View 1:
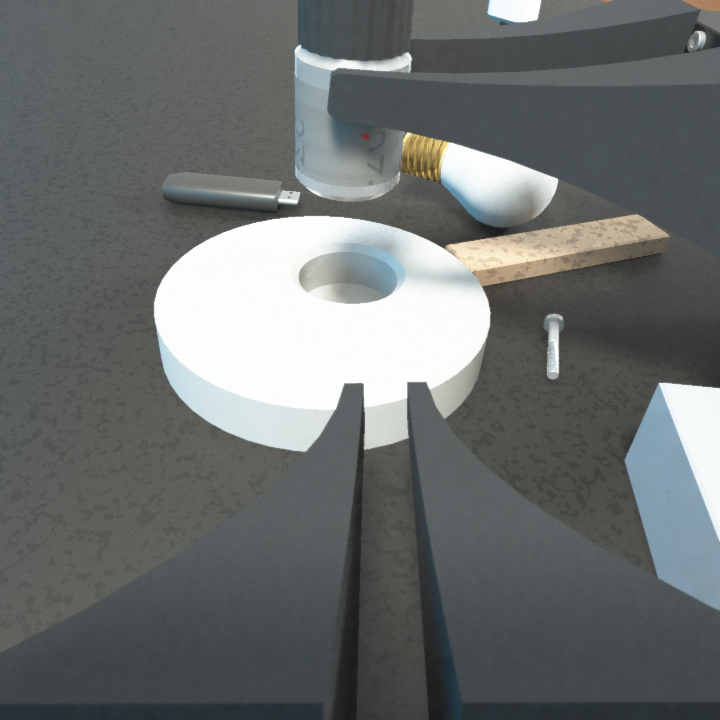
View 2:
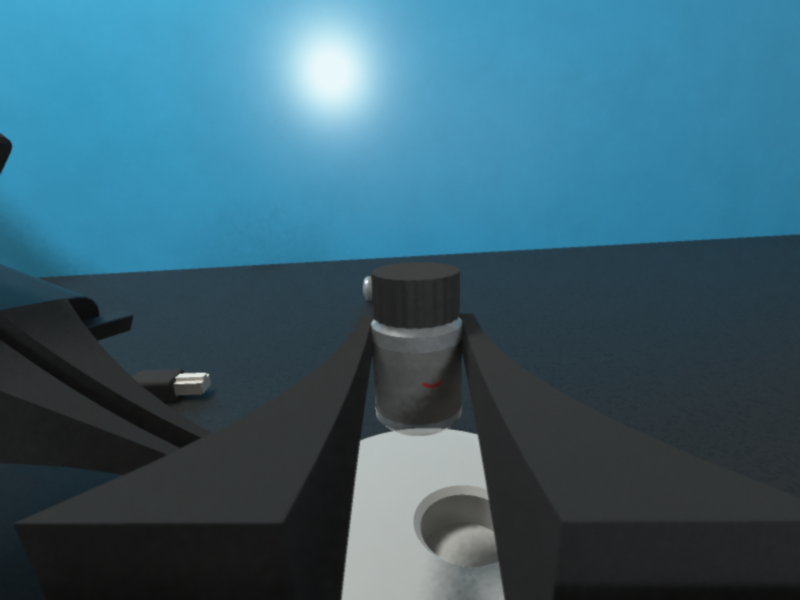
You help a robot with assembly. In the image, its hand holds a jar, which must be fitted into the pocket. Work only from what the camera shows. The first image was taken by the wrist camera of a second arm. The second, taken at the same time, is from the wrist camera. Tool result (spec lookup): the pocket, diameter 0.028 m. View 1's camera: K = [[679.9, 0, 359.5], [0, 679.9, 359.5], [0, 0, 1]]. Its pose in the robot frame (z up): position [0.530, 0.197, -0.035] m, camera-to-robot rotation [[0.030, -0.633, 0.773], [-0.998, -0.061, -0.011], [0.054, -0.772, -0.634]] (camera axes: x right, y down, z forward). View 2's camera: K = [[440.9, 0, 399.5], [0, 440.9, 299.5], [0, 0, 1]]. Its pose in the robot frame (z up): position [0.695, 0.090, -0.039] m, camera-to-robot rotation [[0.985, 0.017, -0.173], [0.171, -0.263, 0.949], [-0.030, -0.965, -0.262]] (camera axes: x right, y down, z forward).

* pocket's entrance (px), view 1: (348,271)
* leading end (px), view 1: (347,181)
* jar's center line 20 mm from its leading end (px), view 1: (351,94)
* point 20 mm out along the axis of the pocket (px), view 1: (351,205)
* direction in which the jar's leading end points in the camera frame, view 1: [-0.06, 0.77, 0.64]
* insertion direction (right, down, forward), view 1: [-0.05, 0.77, 0.63]
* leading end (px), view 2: (418,416)
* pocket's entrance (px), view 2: (467,521)
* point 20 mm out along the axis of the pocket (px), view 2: (468,462)
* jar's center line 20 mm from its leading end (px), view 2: (417,350)
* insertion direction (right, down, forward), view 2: [0.03, 0.96, 0.26]
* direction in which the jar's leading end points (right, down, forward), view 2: [0.03, 0.96, 0.26]
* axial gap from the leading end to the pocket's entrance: 33.1 mm
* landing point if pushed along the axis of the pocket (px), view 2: (420,513)
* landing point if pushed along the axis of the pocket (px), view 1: (341,299)
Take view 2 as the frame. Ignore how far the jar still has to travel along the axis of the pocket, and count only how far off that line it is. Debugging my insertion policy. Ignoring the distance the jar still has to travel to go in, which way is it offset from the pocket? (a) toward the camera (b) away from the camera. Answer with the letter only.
b
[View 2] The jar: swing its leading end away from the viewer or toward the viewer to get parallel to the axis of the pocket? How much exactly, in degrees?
0.1 deg toward
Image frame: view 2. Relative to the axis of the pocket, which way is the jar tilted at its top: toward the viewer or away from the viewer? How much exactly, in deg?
0.1 deg toward
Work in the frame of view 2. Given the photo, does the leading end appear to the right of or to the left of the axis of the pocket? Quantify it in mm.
13.9 mm left
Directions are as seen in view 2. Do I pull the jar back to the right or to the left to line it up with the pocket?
right
